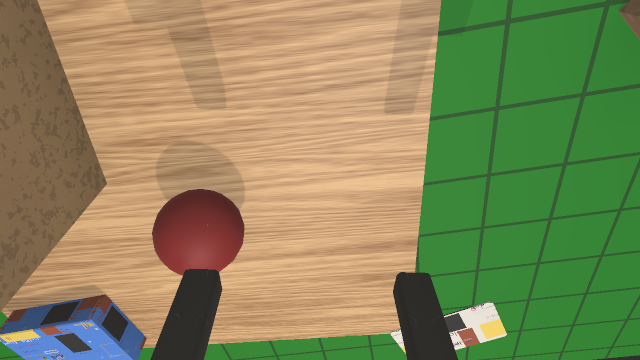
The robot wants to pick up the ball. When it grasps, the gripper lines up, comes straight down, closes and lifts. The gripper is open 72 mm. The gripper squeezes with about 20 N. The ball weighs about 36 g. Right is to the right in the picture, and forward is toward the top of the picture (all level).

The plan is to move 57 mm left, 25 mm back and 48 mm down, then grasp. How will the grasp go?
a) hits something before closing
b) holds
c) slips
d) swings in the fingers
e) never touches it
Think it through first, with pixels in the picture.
Open fingertips: [146, 240] and [273, 242]
Their height above the table: 24 mm
Way in: clear.
The fingers overlap it by 24 mm from their tips.
Width at the pads: 47 mm
Once gripped, the pads press on it about 15° from head-on.
Weight: about 36 g
Center of mass: [200, 232], 7 mm horizontally from the middle of where it's gripped
The pads can hold that.
Answer: b
